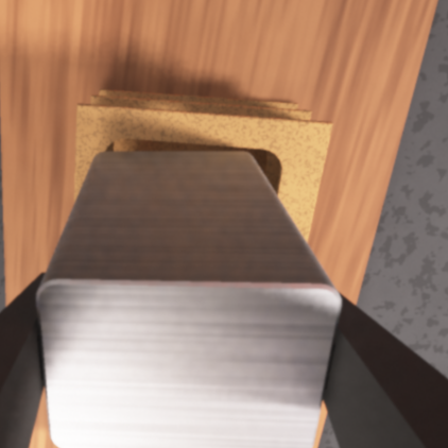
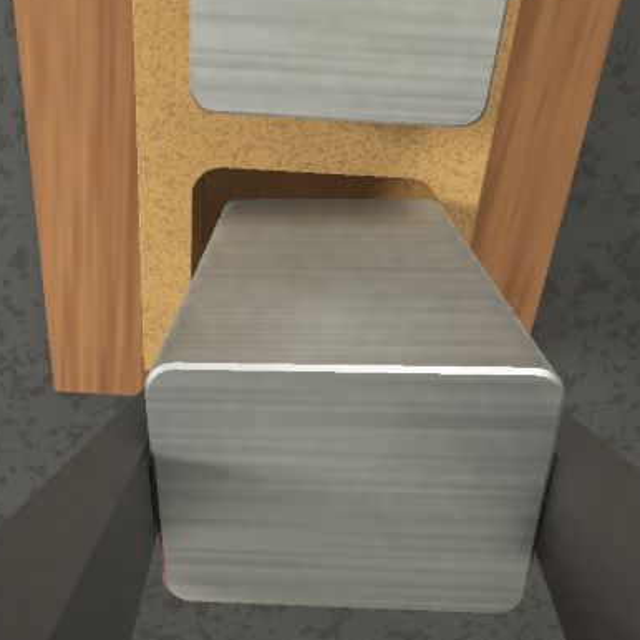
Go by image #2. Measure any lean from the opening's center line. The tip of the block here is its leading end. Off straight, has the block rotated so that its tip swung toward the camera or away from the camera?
Away from the camera
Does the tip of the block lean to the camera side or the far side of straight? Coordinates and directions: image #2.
It leans to the far side, by 3.5°.
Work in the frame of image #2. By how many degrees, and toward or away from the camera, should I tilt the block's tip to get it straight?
3.5 degrees, toward the camera.
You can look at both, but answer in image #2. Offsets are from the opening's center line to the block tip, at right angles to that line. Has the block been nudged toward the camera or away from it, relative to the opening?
Away from it
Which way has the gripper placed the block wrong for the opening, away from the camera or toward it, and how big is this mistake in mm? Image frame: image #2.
Away from the camera, 2.7 mm.
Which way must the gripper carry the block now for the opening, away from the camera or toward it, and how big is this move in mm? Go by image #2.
Toward the camera, 2.7 mm.
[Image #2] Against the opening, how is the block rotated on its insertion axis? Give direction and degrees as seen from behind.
Anticlockwise 4.0°
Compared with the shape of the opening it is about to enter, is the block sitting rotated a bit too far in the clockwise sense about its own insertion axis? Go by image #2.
No
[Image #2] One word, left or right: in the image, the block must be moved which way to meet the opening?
left
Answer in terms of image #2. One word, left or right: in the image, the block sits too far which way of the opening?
right
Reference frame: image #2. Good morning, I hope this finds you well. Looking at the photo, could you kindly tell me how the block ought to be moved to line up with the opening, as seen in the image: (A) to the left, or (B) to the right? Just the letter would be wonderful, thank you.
A
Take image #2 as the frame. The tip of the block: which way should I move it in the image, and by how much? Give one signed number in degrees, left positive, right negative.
1.8°
